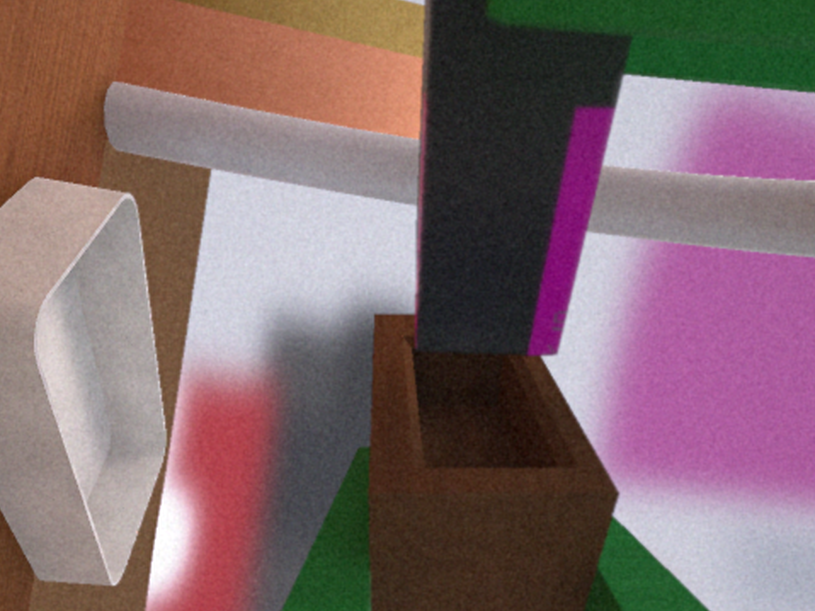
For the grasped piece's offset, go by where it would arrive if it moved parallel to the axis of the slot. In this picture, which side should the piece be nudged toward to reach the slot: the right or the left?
It should be nudged toward the right.
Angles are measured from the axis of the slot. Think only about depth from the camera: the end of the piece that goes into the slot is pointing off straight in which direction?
Away from the camera
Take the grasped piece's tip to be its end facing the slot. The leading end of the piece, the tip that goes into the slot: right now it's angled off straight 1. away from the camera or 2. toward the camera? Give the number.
1
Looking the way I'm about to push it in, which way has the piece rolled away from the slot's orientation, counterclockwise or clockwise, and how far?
Clockwise, 3°.
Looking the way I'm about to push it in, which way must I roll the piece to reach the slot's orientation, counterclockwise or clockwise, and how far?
Counterclockwise, 3°.
